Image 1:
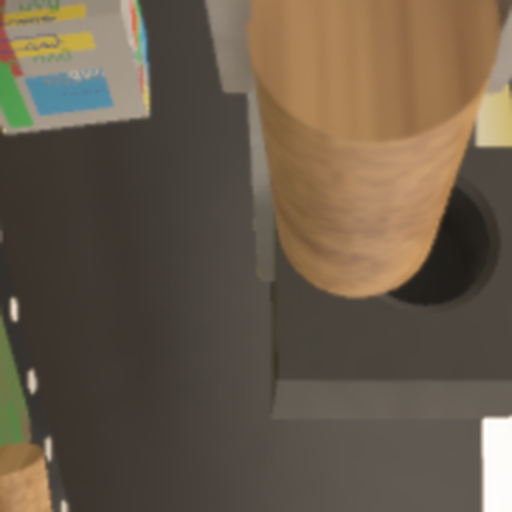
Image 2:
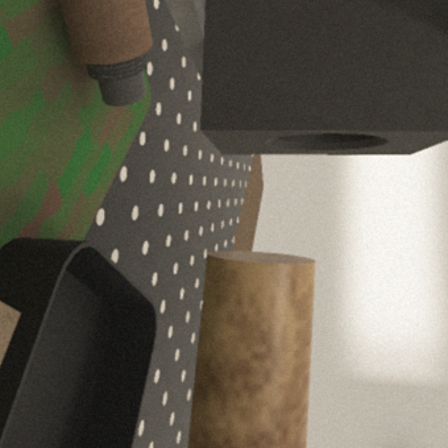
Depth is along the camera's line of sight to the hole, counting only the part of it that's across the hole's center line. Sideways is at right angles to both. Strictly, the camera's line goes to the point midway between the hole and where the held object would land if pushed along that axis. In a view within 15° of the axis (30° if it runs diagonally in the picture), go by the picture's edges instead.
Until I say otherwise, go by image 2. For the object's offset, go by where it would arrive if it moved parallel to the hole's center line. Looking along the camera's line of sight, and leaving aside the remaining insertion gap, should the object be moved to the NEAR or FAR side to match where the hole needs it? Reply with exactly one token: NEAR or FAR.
NEAR
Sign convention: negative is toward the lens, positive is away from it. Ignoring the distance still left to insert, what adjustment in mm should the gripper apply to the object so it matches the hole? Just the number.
-5
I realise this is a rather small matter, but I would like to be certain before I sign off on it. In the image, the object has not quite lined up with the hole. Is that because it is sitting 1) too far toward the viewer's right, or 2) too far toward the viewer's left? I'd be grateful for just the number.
2
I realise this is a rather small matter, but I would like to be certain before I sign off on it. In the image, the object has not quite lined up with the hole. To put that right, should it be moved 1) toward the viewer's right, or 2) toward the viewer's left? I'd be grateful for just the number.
1
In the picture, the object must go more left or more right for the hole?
More right
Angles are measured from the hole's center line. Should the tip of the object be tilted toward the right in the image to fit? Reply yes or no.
no
